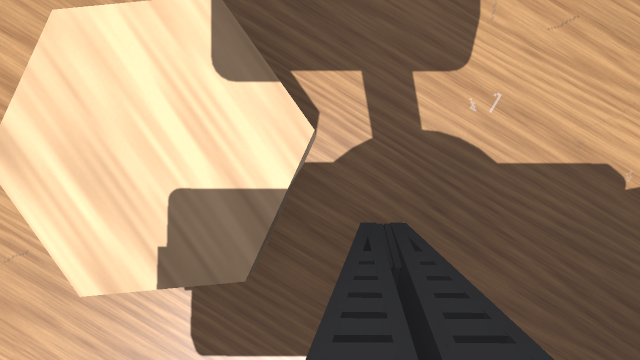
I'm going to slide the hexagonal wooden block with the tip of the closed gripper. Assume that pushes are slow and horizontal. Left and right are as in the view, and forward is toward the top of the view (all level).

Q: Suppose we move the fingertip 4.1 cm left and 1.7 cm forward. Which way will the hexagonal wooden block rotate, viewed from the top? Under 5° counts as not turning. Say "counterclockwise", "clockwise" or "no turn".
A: no turn
